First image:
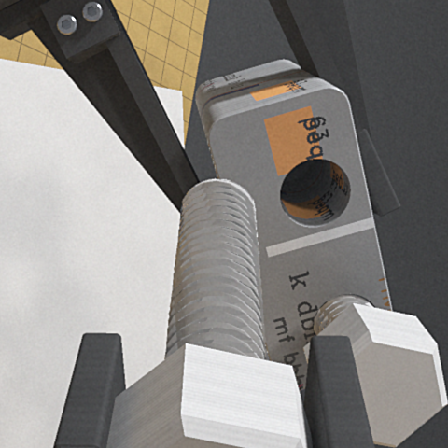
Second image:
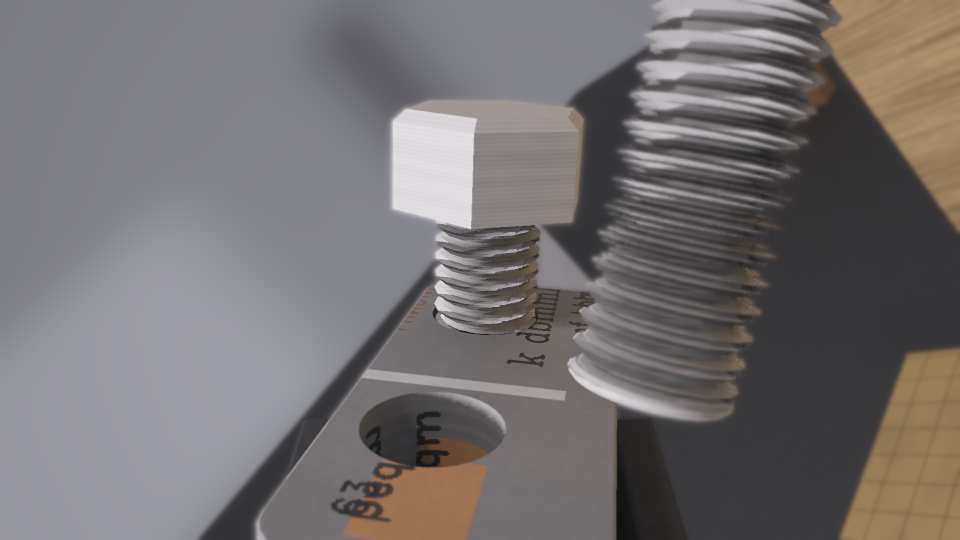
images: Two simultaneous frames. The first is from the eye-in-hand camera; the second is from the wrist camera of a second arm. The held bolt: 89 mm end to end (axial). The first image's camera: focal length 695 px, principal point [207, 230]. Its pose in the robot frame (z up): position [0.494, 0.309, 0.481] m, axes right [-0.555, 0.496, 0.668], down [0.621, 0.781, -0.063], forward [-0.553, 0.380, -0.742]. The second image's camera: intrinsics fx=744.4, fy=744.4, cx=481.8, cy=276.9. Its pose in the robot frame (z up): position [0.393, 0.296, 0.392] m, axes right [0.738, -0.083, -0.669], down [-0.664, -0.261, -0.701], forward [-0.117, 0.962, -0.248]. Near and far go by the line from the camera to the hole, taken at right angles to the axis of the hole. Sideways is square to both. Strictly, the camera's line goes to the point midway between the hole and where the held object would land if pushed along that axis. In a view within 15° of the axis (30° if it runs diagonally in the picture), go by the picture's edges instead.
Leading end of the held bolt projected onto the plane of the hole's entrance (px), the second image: [636, 482]
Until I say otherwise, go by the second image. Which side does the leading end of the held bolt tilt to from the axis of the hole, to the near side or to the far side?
Near side
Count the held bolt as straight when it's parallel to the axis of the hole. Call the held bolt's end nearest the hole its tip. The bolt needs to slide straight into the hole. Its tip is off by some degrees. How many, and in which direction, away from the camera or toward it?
11 degrees, toward the camera.
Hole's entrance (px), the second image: [432, 426]
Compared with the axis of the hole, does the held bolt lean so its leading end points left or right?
Left
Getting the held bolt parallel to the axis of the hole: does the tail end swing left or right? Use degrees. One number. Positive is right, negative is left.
-9
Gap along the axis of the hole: 13 mm
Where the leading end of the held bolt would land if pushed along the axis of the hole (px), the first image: [214, 196]
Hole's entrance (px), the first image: [315, 193]
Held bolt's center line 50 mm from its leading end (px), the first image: [215, 336]
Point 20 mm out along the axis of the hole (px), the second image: [434, 289]
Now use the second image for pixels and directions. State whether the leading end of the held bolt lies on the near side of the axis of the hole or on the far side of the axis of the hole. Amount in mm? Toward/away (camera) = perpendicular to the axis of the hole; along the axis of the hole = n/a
Near side, 9 mm
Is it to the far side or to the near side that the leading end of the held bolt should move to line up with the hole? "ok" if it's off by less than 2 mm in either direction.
Far side
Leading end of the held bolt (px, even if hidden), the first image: [218, 210]
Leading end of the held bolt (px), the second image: [647, 390]
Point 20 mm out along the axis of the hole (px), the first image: [331, 215]
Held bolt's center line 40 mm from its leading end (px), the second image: [734, 44]
